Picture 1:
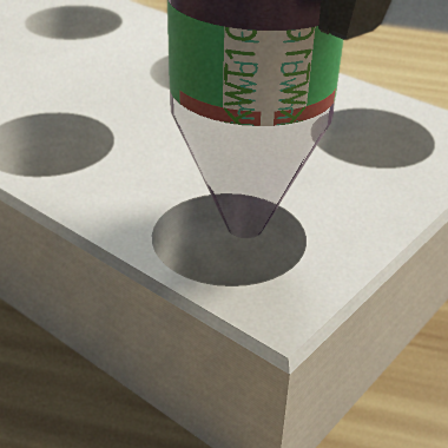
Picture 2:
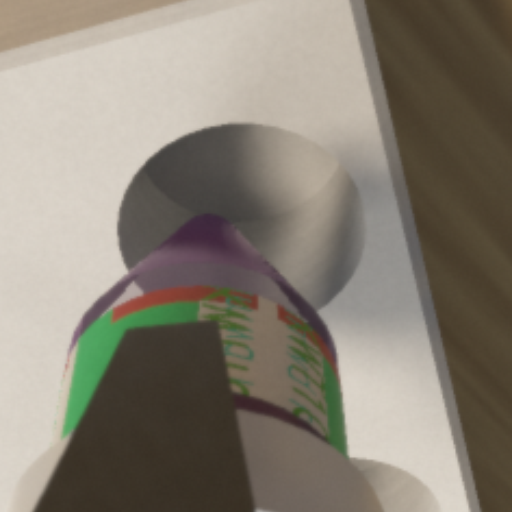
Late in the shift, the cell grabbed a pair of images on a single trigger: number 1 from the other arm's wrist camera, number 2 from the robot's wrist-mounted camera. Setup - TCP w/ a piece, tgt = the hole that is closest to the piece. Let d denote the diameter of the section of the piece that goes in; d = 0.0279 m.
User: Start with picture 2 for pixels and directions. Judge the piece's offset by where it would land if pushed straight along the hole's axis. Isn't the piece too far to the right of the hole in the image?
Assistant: No

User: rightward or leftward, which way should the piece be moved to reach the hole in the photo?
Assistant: rightward

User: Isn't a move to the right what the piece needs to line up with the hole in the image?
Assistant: Yes
